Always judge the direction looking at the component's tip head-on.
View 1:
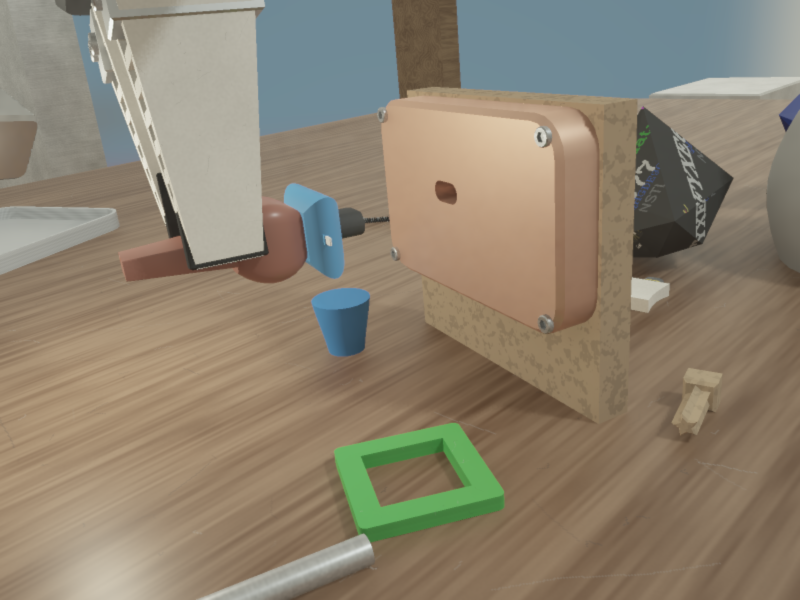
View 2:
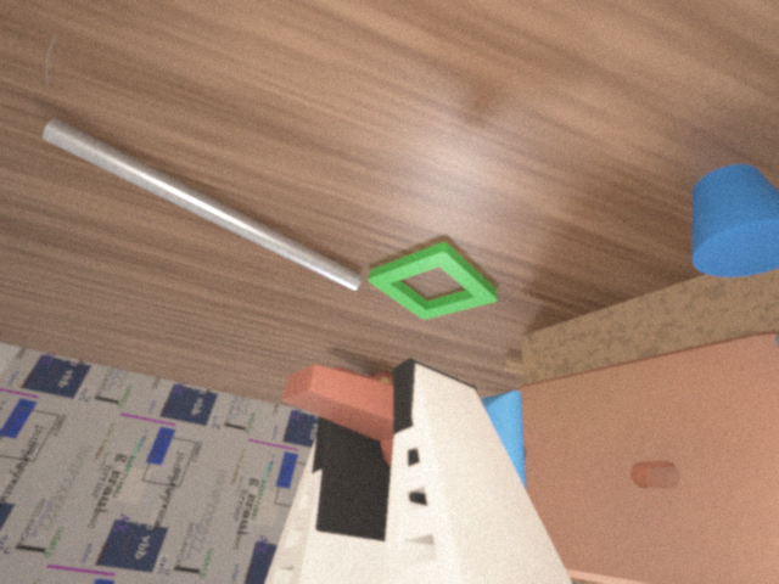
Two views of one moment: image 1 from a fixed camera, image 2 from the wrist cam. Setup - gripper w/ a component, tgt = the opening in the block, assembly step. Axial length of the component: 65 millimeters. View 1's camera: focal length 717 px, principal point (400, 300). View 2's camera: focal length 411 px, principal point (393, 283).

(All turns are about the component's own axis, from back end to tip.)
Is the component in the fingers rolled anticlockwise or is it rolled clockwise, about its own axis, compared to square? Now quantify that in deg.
anticlockwise, 10.8°
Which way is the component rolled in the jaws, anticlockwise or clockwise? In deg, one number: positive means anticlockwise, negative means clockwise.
10.8
